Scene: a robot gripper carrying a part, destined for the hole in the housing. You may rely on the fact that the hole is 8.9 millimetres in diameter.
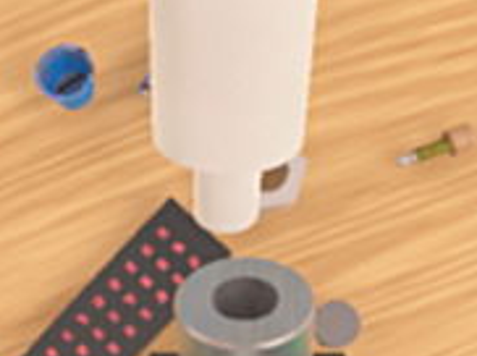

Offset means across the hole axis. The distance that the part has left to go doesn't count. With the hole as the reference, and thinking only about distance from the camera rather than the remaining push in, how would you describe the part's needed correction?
Closer to the camera

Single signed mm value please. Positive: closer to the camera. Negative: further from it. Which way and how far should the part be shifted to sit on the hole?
3

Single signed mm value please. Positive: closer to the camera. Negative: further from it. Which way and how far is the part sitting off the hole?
-3

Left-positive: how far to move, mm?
-2 mm

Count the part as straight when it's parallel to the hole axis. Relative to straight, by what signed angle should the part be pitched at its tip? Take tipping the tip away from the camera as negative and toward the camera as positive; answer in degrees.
+2°

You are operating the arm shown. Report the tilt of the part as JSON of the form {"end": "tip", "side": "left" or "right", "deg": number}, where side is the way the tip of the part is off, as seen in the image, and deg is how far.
{"end": "tip", "side": "left", "deg": 3}

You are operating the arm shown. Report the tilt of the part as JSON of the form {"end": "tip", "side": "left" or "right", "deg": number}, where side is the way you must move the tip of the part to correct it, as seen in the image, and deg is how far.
{"end": "tip", "side": "right", "deg": 3}

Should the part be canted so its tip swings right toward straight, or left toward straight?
Right
